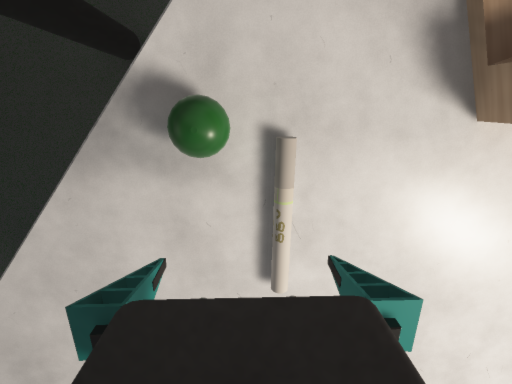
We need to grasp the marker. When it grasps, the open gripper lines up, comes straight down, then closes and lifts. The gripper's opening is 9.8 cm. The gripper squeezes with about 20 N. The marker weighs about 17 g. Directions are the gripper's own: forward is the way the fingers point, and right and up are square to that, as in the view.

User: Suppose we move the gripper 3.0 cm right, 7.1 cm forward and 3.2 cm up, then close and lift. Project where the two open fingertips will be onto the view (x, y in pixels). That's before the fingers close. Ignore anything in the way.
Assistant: [223, 179] and [342, 178]

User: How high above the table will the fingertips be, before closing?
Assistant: 0.8 cm

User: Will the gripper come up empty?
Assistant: No

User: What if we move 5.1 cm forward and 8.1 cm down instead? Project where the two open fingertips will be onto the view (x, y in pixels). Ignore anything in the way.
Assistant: [192, 310] and [303, 308]

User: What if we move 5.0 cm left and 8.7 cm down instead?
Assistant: [106, 372] and [247, 368]
